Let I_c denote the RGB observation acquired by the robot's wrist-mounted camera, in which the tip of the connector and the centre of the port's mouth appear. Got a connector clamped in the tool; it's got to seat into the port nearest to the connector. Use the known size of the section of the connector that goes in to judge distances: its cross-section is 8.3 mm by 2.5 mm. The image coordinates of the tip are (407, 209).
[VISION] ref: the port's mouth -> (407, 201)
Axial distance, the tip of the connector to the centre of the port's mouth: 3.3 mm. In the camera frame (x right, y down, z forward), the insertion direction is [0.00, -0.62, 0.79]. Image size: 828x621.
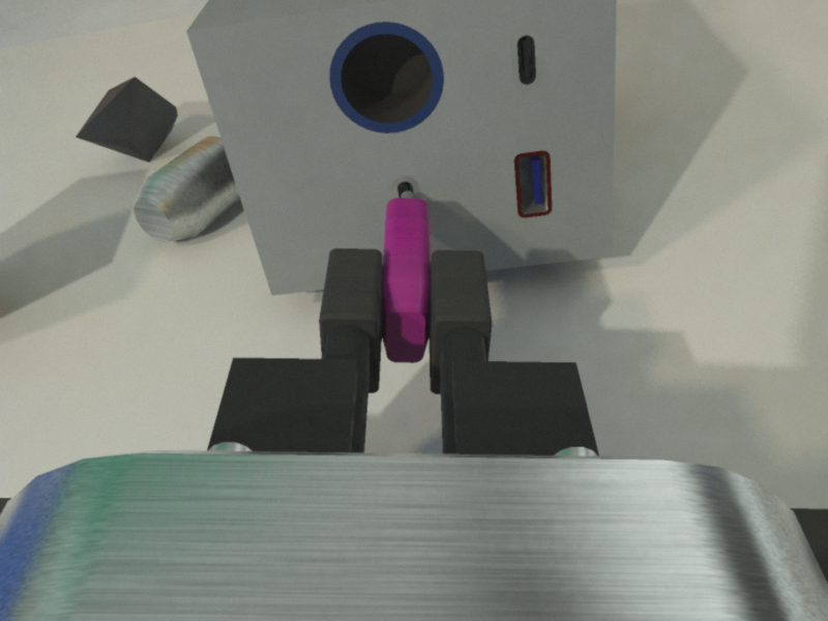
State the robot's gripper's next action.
Turn the connector 9 degrees counterclockwise, as seen from its back end. Then push it straight in.
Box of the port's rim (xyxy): [397, 181, 417, 220]
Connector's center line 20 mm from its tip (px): (406, 267)
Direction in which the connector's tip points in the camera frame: [0.00, -0.62, 0.79]
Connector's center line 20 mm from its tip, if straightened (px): (406, 267)
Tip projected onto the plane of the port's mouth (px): (407, 200)
